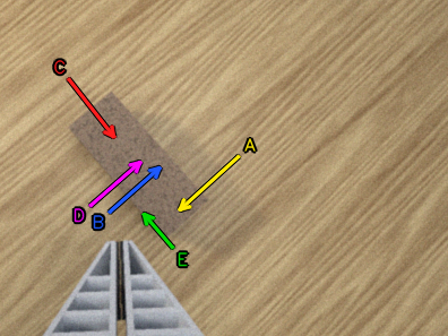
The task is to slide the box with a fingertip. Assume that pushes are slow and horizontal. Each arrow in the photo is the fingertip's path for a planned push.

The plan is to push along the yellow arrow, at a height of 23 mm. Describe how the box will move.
It slides, and turns clockwise by about 25° (seen from above).
